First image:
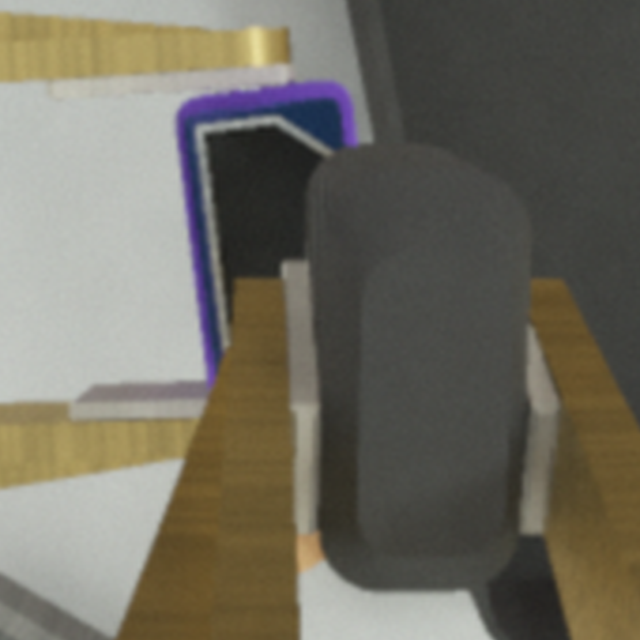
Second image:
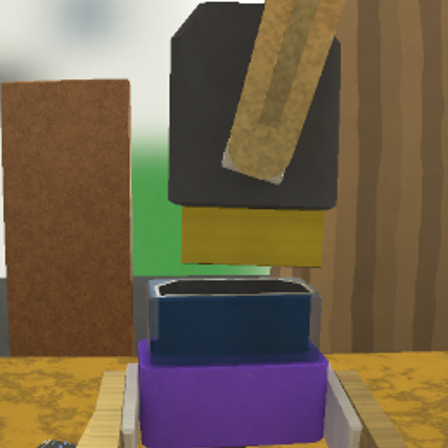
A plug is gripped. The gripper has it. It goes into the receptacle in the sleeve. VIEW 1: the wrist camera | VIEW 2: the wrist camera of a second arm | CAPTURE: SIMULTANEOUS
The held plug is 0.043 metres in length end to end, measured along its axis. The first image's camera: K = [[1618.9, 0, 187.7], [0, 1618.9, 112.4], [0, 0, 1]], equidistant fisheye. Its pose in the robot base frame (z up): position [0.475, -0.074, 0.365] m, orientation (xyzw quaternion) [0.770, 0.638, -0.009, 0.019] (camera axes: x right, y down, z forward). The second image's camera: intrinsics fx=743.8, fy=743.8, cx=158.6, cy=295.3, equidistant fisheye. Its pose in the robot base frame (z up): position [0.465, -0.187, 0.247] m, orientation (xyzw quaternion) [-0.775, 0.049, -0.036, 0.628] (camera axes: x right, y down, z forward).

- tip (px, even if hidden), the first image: (377, 298)
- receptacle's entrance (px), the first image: (279, 256)
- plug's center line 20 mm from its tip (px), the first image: (399, 339)
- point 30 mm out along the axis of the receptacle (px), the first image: (279, 303)
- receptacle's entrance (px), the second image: (231, 286)
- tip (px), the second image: (250, 261)
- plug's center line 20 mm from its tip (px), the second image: (253, 142)
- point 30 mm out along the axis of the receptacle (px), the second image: (233, 96)
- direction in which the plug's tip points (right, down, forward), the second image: [-0.02, 0.98, 0.21]
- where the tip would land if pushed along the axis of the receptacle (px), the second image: (249, 276)
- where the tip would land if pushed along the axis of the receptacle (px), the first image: (376, 294)
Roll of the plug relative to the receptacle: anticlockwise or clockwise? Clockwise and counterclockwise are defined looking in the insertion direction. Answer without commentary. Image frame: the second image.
clockwise
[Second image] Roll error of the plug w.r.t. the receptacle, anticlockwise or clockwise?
clockwise
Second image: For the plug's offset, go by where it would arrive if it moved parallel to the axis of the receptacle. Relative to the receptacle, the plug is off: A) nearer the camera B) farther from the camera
B
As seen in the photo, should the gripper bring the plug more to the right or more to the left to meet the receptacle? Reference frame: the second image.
It should bring it more to the left.
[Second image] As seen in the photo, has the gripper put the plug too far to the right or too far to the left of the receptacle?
It has put it too far to the right.
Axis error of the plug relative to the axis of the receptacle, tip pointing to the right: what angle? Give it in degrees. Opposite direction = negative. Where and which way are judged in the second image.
-1
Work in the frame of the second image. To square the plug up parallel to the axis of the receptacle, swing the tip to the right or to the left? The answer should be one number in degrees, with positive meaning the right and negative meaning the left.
1
